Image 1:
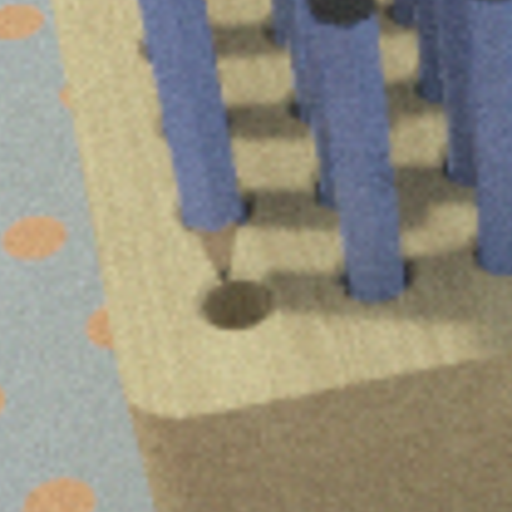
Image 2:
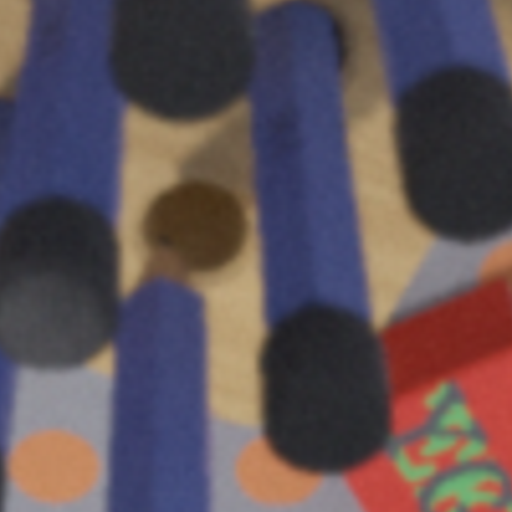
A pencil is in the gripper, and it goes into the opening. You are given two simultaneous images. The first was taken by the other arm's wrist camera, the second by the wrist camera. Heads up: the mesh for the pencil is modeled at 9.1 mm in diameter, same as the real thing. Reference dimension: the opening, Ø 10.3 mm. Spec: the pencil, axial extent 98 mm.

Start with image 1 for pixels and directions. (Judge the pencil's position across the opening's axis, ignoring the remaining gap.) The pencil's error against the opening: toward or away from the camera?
Away
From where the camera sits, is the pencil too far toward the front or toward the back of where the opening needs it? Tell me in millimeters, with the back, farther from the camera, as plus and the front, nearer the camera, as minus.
+2.7 mm
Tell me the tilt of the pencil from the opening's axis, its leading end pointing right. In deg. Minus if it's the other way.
0
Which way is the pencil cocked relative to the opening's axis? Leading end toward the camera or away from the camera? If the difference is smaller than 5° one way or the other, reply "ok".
ok
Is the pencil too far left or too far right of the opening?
left
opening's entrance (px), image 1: (237, 299)
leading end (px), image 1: (225, 280)
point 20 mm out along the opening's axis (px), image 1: (217, 198)
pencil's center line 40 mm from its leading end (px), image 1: (182, 65)
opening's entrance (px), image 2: (195, 233)
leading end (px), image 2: (164, 240)
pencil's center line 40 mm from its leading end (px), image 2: (160, 497)
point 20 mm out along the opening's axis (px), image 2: (196, 348)
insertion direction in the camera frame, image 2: [-0.01, -0.48, 0.88]
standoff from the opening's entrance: 1.7 mm
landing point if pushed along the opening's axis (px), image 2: (164, 231)
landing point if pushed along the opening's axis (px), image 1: (226, 288)
